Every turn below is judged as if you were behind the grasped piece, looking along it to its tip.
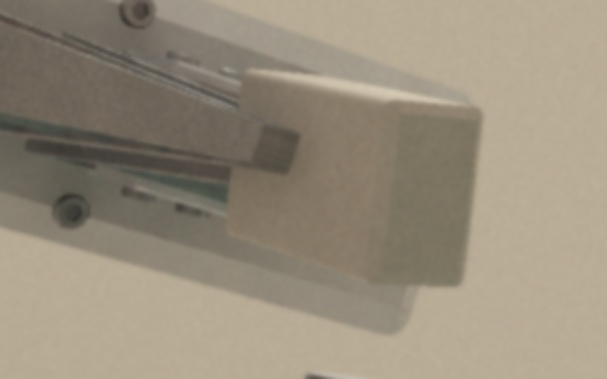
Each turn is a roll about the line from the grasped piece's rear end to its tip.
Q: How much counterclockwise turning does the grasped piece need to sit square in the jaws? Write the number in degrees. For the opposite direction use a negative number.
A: 13
